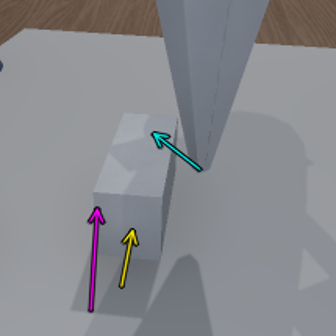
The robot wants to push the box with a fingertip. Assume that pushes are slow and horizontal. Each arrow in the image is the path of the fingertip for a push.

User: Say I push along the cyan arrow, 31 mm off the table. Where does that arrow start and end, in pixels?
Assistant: From (199, 169) to (154, 133)

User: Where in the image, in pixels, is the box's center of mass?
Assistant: (140, 180)

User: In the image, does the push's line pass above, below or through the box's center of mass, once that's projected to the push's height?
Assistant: Above it

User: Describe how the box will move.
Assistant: It slides, and turns counterclockwise by about 20° (seen from above).
